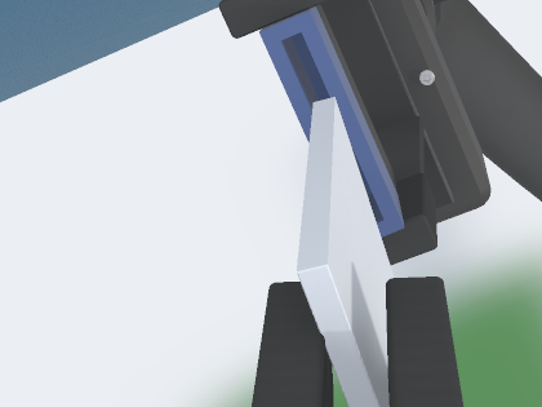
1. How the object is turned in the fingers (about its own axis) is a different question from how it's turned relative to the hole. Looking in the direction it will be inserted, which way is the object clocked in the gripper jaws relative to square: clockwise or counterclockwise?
Counterclockwise
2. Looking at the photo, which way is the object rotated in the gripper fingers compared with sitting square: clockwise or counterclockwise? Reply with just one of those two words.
counterclockwise
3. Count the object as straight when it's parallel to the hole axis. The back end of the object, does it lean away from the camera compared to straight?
Yes
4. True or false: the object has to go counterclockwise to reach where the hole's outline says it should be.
True.
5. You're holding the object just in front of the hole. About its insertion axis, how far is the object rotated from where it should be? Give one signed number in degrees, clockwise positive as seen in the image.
+6.9°
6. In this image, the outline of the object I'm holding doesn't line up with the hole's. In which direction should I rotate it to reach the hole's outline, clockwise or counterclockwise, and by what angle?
Counterclockwise, 6.9°.
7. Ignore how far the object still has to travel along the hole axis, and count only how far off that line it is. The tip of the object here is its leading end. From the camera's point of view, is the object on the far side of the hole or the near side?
The far side
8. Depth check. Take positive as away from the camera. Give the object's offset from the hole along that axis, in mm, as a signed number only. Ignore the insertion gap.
+10
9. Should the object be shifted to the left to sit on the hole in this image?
Yes
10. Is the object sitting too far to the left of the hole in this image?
No
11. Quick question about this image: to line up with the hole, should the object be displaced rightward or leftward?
It should be displaced leftward.
